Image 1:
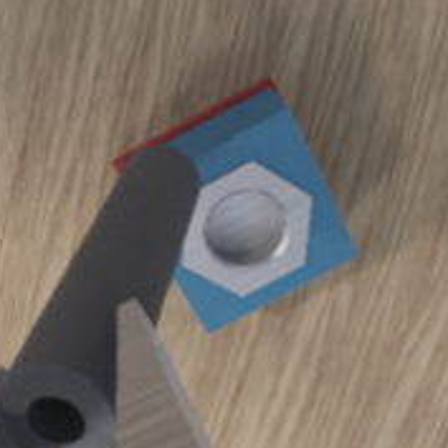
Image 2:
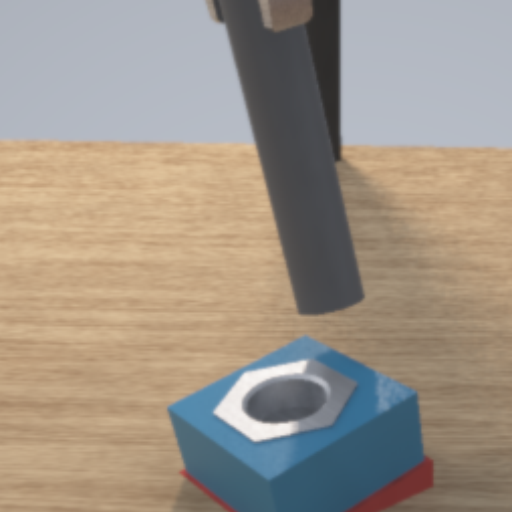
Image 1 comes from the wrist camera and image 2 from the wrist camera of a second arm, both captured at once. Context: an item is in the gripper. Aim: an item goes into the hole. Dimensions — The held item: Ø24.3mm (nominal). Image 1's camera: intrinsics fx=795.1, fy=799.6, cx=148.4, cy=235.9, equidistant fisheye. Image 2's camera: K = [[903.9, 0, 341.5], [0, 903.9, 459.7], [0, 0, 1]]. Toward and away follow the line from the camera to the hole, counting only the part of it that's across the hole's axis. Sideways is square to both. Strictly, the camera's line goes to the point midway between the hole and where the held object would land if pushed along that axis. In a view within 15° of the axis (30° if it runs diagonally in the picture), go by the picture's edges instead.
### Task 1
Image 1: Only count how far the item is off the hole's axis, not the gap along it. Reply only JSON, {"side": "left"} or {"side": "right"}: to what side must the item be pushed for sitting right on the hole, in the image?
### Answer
{"side": "right"}

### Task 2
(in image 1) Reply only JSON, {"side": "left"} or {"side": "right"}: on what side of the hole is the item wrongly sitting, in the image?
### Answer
{"side": "left"}

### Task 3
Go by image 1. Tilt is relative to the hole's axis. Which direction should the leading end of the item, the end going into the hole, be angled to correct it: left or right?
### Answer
left

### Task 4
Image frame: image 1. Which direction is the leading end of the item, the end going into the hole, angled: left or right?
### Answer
right

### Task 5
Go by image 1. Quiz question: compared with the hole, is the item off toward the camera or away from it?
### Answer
Toward it

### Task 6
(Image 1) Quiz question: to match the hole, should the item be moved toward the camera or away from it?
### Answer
Away from it

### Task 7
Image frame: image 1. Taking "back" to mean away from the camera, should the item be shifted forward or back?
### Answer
back
